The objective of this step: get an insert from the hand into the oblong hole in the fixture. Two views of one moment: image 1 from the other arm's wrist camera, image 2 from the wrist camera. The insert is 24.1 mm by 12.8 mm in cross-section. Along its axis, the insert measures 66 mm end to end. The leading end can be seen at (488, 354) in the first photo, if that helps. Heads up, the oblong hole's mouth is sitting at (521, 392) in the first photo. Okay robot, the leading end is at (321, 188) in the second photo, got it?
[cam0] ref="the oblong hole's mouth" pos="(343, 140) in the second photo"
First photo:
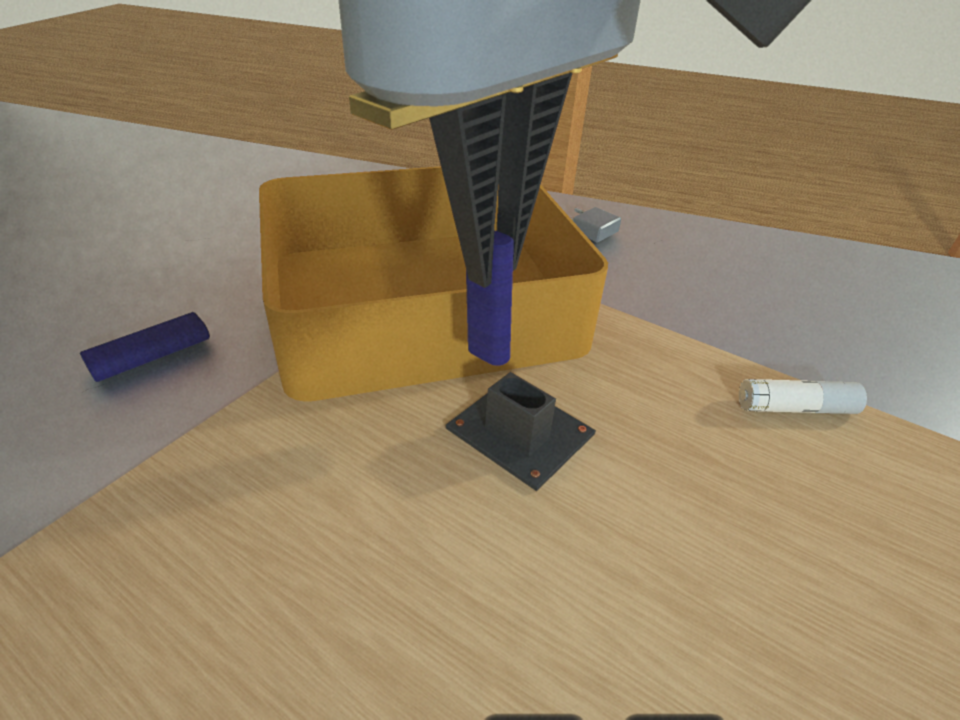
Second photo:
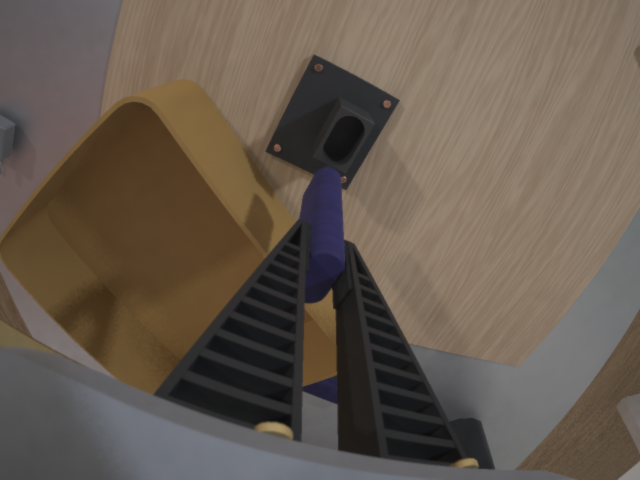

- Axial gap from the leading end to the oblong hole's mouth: 11.9 mm

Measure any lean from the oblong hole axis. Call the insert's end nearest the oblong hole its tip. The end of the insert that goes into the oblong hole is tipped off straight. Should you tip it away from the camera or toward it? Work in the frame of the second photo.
away
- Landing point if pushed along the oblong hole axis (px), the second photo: (321, 179)
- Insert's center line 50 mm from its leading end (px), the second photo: (317, 251)
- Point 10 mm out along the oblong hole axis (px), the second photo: (344, 146)

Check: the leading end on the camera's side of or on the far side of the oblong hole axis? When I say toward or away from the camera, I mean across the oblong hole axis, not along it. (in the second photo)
Far side

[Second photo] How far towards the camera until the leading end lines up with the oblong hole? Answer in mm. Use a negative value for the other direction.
19.4
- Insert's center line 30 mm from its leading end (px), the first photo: (488, 304)
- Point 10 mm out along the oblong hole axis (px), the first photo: (523, 377)
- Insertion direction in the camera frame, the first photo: [-0.04, 0.77, 0.64]
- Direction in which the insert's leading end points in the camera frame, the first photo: [0.01, 0.79, 0.61]

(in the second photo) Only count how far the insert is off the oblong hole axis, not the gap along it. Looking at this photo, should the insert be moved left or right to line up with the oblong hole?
It should be moved right.

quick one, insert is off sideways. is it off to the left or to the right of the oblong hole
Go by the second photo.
to the left
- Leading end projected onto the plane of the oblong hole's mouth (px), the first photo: (487, 372)
